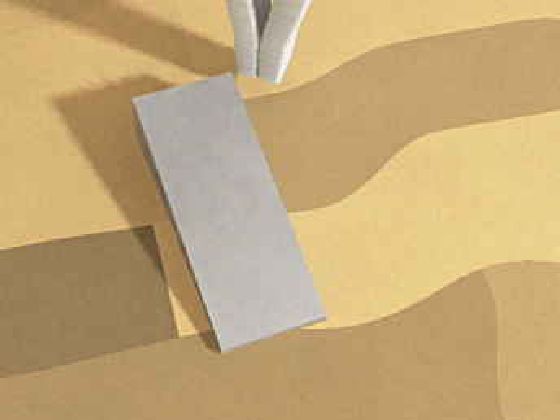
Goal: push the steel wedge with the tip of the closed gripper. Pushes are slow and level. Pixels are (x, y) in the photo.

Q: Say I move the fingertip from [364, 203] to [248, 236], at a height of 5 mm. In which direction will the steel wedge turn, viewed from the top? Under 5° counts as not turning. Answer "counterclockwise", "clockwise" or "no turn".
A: clockwise

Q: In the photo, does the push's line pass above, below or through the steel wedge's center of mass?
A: Below it

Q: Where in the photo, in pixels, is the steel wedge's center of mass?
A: [214, 183]

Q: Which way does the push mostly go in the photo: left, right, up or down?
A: left
